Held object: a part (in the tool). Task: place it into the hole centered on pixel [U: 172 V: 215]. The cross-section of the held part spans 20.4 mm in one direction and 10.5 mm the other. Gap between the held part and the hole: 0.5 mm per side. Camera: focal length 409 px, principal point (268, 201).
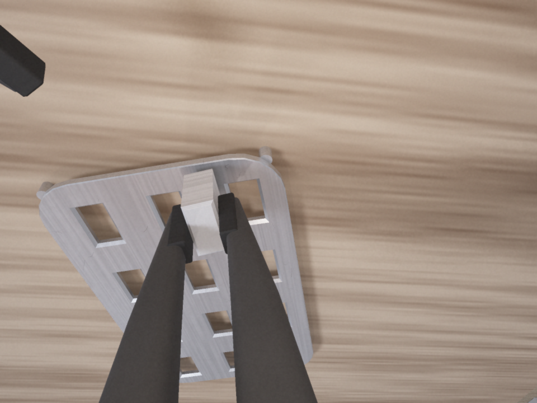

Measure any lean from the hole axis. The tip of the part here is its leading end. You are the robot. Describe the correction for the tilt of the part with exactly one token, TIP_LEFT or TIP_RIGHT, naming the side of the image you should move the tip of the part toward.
TIP_RIGHT

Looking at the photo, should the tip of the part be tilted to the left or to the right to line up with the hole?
To the right.

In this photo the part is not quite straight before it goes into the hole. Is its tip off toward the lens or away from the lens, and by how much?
Away from the lens, 11°

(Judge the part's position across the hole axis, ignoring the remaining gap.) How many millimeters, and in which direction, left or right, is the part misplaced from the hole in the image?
11.4 mm, right

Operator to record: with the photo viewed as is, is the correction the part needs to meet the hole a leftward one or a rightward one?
Leftward

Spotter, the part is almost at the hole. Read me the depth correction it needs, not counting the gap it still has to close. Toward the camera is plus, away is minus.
-17.9 mm

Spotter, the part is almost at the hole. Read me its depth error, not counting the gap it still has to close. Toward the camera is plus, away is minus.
+17.9 mm
